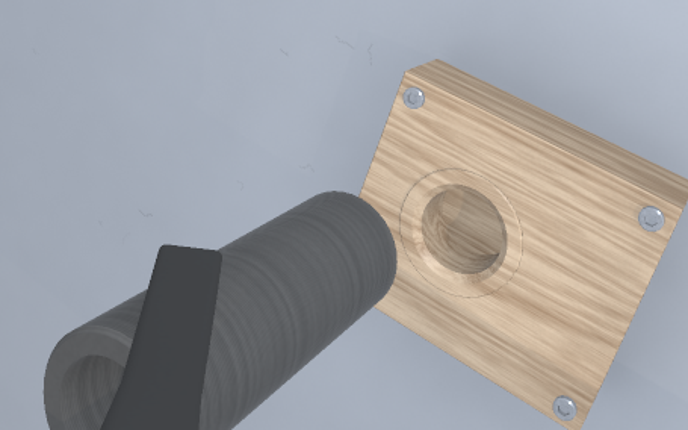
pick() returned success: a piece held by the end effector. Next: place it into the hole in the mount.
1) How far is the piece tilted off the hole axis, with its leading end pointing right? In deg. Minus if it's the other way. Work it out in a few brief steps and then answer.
Leading end at (342, 250)
50 mm back along its center line: (186, 359)
If it were straight, that would be at (186, 359)
The difference has a component of 0.1 px left
At about 5.77 px/mm, that's 0.1 / 5.77 = 0.0 mm
Its rear end leans asin(0.0 / 50) = 0° that way
Final answer: 0
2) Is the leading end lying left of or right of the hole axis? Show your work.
Leading end at (342, 250), hole at (458, 233)
Gap along the axis ≈ 80.1 mm
Pushed straight in, it lands at (478, 155)
Its miss has a component of 19.6 px right
Scale that way ≈ 3.58 px/mm
Offset = 19.6 / 3.58 = 5.5 mm
Final answer: right
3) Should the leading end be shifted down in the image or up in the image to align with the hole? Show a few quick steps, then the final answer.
Leading end at (342, 250), hole at (458, 233)
Gap along the axis ≈ 80.1 mm
Pushed straight in, it lands at (478, 155)
Its miss has a component of 81.8 px up in the image
Scale that way ≈ 3.64 px/mm
Offset = 81.8 / 3.64 = 22.5 mm
Final answer: down
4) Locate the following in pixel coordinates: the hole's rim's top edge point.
(458, 191)
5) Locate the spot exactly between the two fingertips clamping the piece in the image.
(178, 354)
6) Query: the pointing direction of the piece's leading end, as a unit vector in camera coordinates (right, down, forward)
[0.48, -0.06, 0.88]
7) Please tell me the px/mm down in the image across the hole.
3.6
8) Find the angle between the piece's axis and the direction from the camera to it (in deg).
33
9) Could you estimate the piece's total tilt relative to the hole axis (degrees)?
0
